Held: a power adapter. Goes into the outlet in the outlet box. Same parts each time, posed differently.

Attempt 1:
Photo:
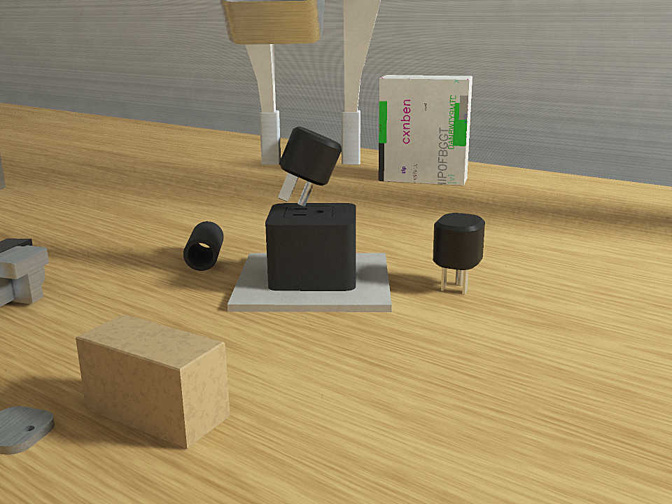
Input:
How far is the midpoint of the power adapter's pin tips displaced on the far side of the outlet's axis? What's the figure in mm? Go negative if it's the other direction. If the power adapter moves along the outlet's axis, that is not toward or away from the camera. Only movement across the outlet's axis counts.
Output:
5.2
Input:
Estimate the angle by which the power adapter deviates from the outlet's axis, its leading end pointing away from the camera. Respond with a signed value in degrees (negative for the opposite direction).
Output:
-4
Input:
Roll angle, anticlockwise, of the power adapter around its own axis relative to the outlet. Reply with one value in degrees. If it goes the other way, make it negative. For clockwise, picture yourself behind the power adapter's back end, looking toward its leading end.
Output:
-2
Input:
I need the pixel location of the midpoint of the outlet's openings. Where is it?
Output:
(308, 211)
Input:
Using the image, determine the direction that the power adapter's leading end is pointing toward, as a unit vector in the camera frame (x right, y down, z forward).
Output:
[-0.39, 0.89, 0.22]

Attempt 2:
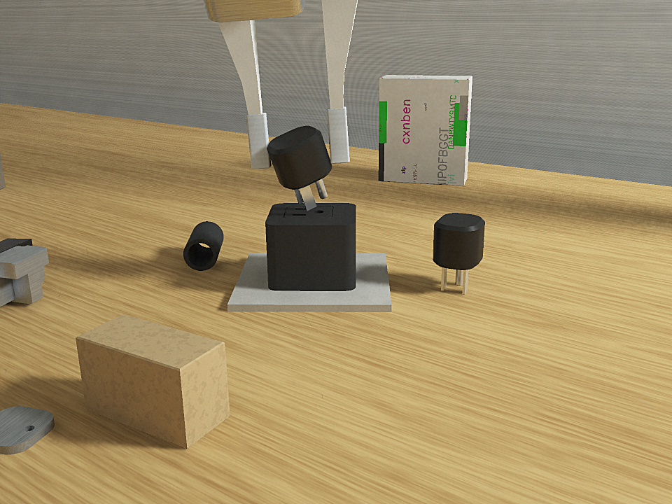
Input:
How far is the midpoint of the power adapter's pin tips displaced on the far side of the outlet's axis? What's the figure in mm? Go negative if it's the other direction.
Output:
-0.2
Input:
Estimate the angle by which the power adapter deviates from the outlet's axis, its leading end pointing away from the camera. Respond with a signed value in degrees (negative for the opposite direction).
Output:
12
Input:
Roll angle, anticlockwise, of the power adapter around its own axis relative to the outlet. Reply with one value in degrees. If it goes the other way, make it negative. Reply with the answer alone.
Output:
25
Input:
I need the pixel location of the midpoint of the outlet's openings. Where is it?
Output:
(308, 211)
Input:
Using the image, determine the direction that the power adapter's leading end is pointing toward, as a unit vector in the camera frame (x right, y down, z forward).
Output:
[0.29, 0.82, 0.50]

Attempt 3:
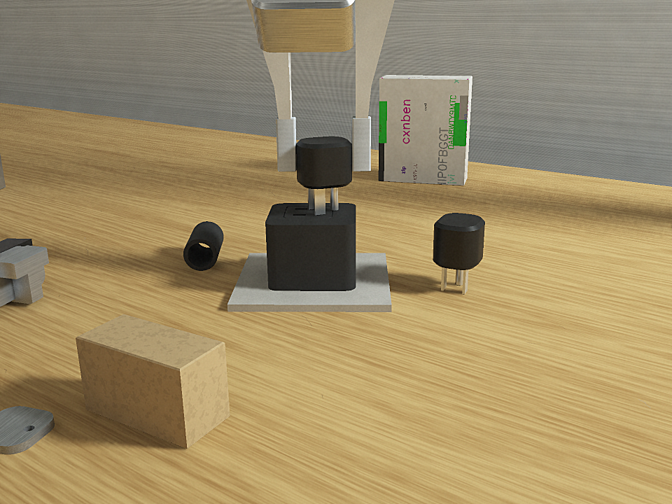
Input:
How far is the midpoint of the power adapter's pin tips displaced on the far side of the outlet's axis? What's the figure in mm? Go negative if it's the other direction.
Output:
0.0
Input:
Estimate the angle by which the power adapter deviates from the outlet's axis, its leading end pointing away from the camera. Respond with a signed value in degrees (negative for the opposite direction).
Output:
0
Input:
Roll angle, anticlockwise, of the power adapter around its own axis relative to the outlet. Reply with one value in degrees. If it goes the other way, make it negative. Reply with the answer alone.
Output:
21
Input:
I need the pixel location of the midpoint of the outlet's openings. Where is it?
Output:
(308, 211)
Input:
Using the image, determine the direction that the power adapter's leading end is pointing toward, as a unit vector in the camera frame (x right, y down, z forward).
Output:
[0.01, 0.95, 0.33]

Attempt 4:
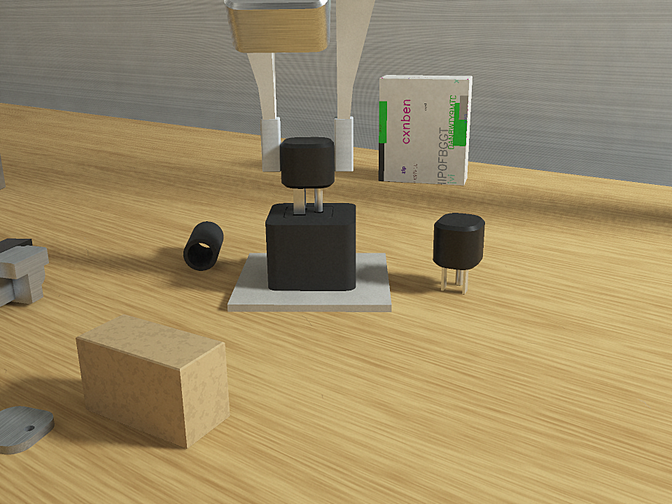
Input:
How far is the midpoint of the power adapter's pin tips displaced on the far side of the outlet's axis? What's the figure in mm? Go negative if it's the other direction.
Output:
0.0
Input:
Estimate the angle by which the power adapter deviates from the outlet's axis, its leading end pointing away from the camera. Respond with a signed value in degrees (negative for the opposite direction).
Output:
0
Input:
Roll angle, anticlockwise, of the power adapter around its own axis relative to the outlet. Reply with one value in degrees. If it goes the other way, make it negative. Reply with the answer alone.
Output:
0
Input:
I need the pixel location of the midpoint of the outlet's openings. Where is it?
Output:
(308, 211)
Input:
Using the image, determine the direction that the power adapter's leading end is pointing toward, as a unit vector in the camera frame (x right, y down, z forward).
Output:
[0.01, 0.95, 0.33]

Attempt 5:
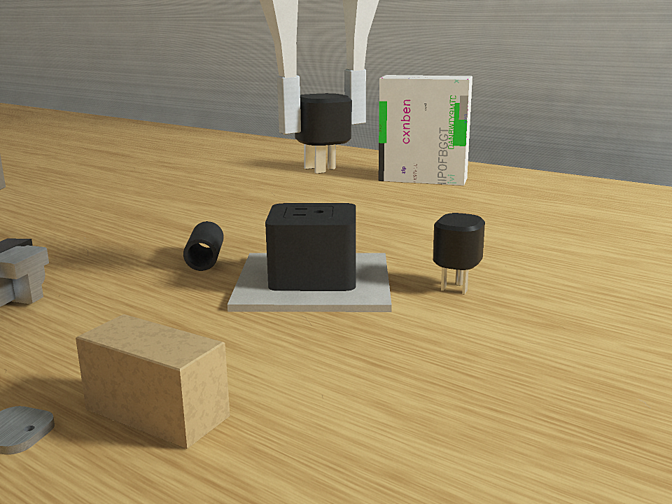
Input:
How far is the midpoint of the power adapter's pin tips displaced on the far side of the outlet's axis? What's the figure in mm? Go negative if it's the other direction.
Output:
-0.7
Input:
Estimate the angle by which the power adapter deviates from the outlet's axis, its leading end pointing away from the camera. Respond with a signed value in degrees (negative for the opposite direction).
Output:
0
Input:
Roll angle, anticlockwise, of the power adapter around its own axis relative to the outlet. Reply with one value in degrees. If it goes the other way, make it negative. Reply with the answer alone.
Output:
32
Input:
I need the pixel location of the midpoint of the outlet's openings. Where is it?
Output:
(308, 211)
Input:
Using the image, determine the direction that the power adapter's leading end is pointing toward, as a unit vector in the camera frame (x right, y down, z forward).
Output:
[-0.02, 0.94, 0.33]

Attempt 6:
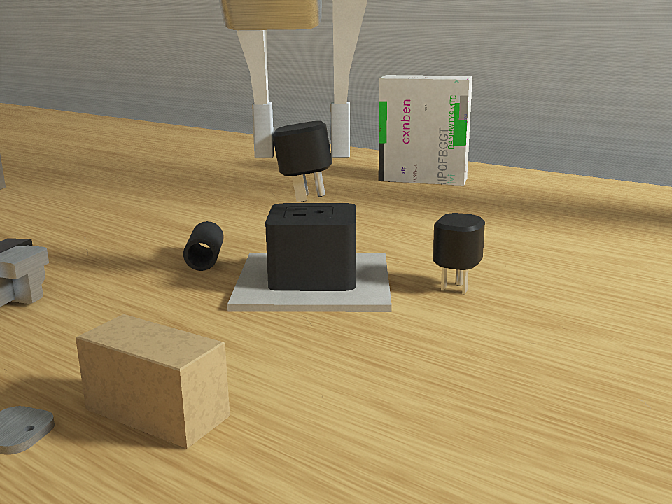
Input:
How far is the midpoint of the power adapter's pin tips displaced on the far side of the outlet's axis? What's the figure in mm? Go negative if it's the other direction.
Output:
-0.4
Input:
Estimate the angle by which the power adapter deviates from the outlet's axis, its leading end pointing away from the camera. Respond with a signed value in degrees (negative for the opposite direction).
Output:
-1
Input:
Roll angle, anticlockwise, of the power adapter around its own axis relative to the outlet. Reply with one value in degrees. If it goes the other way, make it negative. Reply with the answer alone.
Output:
0
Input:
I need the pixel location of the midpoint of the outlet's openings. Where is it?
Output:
(308, 211)
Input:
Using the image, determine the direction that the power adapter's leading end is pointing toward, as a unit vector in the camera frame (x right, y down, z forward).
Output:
[0.17, 0.93, 0.31]

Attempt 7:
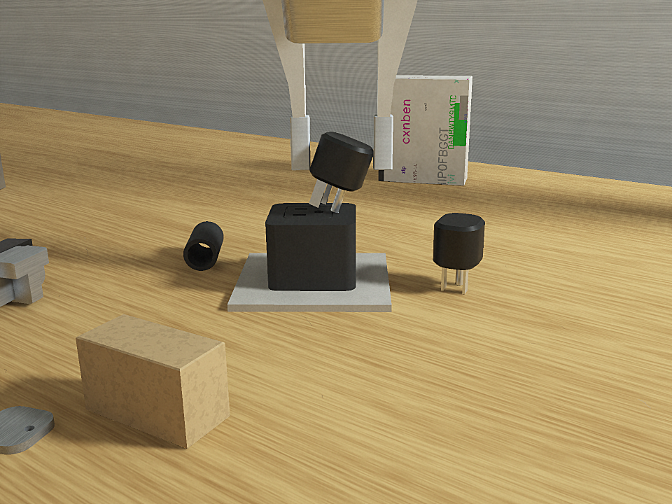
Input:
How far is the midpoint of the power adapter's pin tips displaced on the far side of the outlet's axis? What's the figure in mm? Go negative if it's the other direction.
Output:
-1.8
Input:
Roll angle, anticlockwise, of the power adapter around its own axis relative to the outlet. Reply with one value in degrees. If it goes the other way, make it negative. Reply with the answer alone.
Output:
-18
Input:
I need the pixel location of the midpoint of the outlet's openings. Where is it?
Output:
(308, 211)
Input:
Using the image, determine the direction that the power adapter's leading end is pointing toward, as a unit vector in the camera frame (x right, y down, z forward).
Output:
[-0.33, 0.89, 0.31]

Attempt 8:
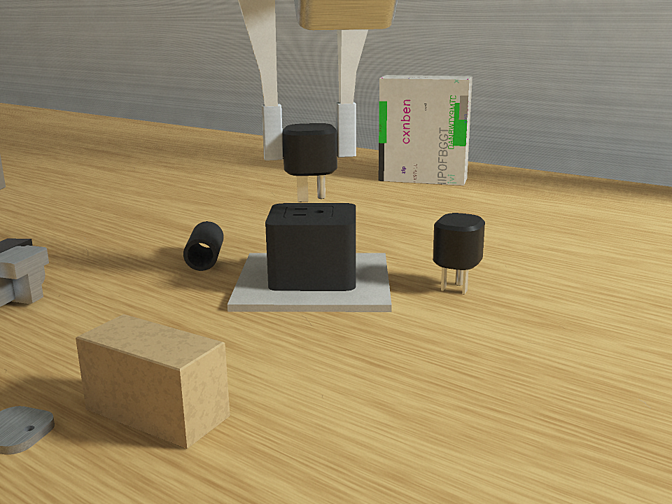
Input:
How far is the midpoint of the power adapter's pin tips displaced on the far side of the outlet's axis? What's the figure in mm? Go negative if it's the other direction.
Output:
0.9
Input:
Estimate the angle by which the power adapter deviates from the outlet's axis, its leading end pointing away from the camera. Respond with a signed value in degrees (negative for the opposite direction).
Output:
2
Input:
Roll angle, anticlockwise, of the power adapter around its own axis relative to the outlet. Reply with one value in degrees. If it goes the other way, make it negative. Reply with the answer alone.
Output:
5
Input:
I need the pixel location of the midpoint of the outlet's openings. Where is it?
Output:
(308, 211)
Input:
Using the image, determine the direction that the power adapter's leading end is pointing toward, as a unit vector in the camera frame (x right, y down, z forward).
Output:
[0.02, 0.94, 0.35]
